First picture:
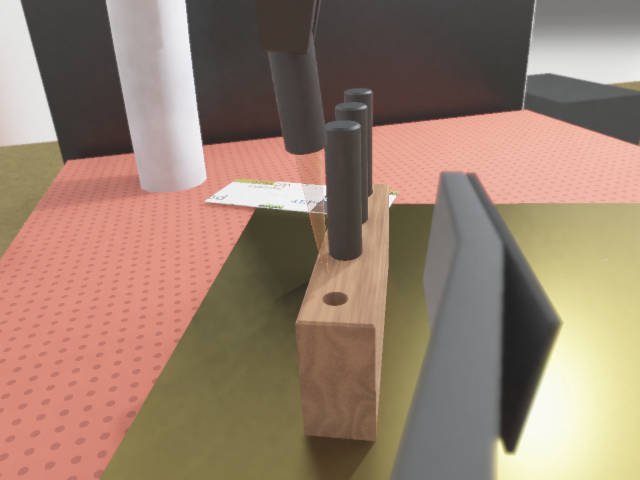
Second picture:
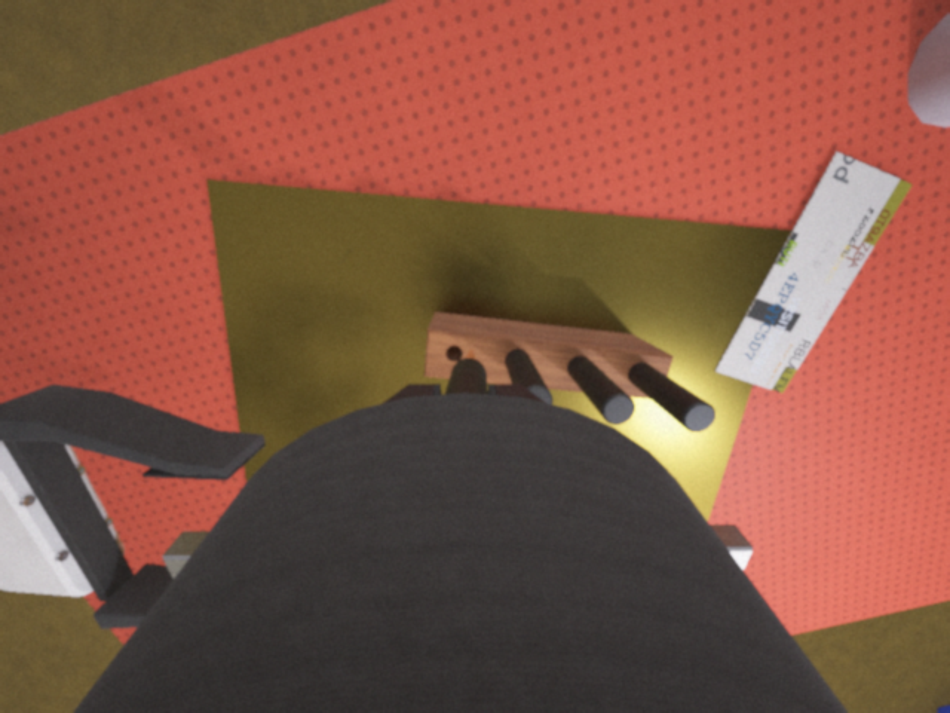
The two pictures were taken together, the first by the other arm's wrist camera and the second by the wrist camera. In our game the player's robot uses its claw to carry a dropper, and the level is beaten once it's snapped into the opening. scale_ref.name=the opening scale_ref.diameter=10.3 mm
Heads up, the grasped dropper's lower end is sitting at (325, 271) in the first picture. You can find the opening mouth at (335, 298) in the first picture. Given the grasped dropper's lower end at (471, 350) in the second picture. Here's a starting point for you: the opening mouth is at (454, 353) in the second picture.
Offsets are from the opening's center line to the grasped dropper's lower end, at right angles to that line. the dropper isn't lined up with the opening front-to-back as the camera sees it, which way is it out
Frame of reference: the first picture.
back, away from the camera
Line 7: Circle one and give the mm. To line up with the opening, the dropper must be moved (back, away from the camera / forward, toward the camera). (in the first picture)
Forward, toward the camera, 10.2 mm
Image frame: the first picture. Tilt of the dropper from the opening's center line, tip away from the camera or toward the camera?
away
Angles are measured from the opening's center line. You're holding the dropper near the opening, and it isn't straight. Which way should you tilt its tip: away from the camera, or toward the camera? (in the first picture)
toward
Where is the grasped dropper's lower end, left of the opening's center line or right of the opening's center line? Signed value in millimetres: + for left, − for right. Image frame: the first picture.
3.2
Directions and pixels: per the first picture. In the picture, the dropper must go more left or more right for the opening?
More right
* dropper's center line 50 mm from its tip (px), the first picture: (307, 154)
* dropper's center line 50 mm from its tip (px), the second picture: (468, 373)
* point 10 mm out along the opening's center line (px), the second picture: (453, 358)
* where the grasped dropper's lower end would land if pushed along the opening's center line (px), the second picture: (471, 347)
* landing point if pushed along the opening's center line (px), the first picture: (326, 285)
